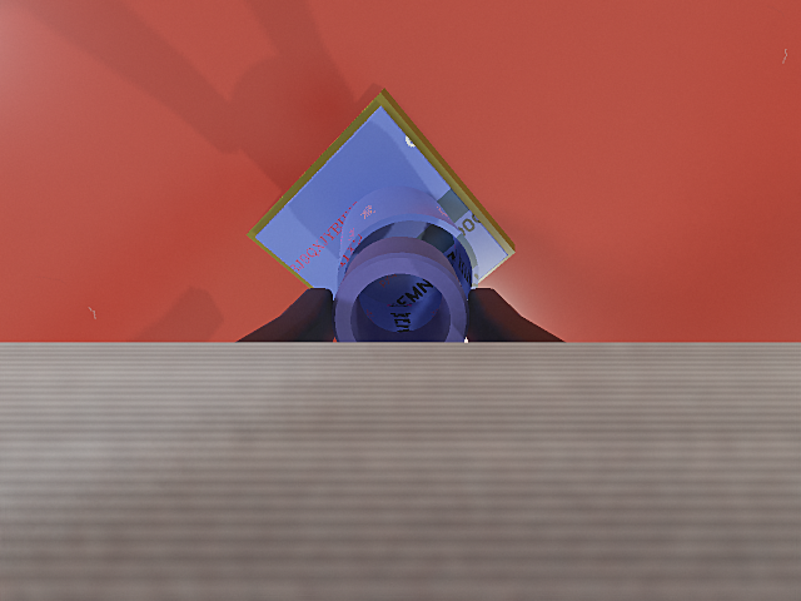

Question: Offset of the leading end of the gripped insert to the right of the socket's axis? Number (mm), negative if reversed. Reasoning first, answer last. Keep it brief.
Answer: Leading end at [400, 294], socket at [409, 284]
Gap along the axis ≈ 5.6 mm
Pushed straight in, it lands at [398, 286]
Its miss has a component of 10.6 px left
Scale that way ≈ 3.25 px/mm
Offset = 10.6 / 3.25 = 3.3 mm
Answer: -3.3
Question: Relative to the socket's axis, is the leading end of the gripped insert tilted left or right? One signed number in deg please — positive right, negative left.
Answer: 4
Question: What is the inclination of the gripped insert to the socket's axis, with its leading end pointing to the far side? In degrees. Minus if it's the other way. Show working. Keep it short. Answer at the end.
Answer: Leading end at [400, 294]
20 mm back along its center line: [400, 319]
If it were straight, that would be at [408, 328]
The difference has a component of 10.3 px to the near side
At about 3.44 px/mm, that's 10.3 / 3.44 = 3.0 mm
Its back end leans asin(3.0 / 20) = 9° that way, so its leading end points to the far side
Answer: 9
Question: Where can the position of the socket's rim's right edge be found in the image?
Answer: [471, 267]
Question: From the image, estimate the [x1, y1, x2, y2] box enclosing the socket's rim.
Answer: [344, 221, 472, 338]
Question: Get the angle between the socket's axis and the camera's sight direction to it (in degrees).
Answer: 25°
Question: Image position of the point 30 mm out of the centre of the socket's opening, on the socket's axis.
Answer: [423, 334]
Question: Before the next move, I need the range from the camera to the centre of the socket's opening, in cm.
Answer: 12.7 cm
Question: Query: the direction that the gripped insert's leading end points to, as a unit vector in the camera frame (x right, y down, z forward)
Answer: [0.00, -0.33, 0.94]
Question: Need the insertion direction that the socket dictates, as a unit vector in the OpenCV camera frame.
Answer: [-0.10, -0.44, 0.89]
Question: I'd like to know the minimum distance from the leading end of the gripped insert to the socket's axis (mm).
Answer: 3.3 mm
